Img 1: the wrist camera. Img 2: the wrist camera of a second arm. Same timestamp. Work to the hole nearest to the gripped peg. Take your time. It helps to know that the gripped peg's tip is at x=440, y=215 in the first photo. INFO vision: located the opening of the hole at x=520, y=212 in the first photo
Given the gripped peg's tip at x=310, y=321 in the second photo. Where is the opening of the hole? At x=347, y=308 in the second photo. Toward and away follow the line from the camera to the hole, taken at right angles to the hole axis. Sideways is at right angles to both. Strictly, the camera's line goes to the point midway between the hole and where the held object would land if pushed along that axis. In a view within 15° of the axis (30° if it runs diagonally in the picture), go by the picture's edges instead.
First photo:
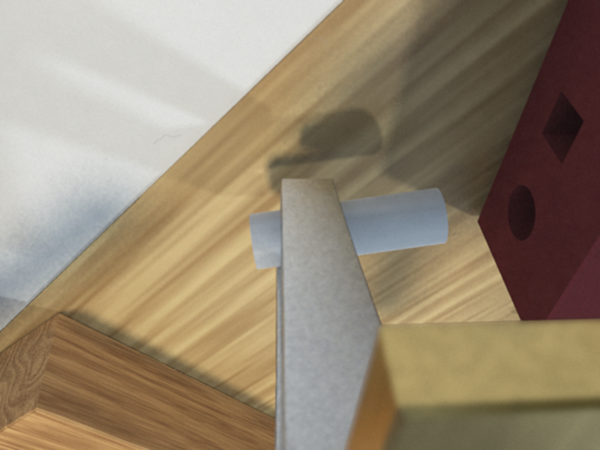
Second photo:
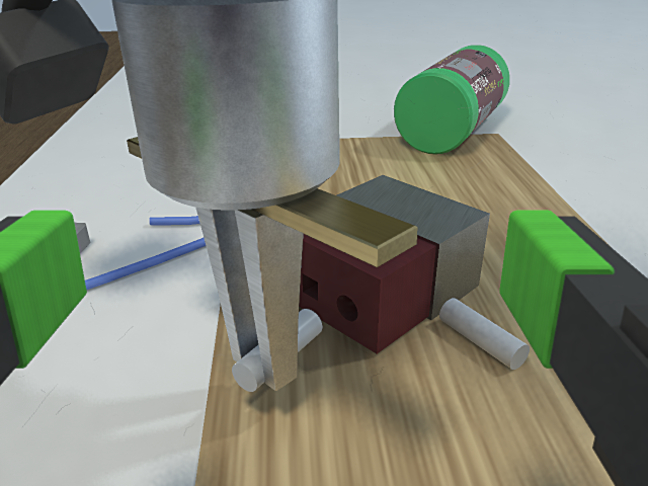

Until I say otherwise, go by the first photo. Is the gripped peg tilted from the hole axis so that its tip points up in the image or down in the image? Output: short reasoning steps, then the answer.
Tip at x=440, y=215
30 mm back along its center line: x=303, y=234
If it were straight, that would be at x=303, y=216
The difference has a component of 18.4 px down in the image
At about 4.64 px/mm, that's 18.4 / 4.64 = 4.0 mm
Its back end leans asin(4.0 / 30) = 8° that way, so its tip points up in the image
So: up
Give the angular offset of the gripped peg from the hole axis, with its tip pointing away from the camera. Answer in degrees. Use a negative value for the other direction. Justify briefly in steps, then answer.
If it were straight, the gripped peg would be seen about 69° from end-on
It's seen about 76° from end-on
Its back end leans 76 - 69 = 7° away from the camera, so its tip points toward the camera
So: -7
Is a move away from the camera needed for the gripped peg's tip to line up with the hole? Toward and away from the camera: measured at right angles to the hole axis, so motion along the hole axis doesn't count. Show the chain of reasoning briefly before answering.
The first photo: tip at x=440, y=215, hole at x=520, y=212
The second photo: tip at x=310, y=321, hole at x=347, y=308
Let g be the gap along the axis, d the offset away from the first photo's camera, and s the offset downward in the first photo
s ≈ 0.5 mm
In the first photo it looks 16.5 mm out along the axis: 0.89 g + 0.47 d = 16.5
In the second photo it looks -3.3 mm across the axis (down is positive): 1.0 d + 0.06 s = -3.3
Solving: g = 20.3 mm, d = -3.3 mm
So: yes
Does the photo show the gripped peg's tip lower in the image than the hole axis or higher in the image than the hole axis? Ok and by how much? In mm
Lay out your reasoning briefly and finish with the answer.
Tip at x=440, y=215, hole at x=520, y=212
Gap along the axis ≈ 20.4 mm
Pushed straight in, it lands at x=528, y=214
Its miss has a component of 2.1 px down in the image
Scale that way ≈ 4.44 px/mm
Offset = 2.1 / 4.44 = 0.5 mm
So: 0.5 mm lower
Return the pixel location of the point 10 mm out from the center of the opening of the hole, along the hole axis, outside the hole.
x=479, y=213
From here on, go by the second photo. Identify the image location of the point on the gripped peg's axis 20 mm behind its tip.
x=280, y=347
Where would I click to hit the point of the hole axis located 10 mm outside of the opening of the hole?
x=331, y=318
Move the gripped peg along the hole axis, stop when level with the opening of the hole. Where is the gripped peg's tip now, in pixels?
x=343, y=301
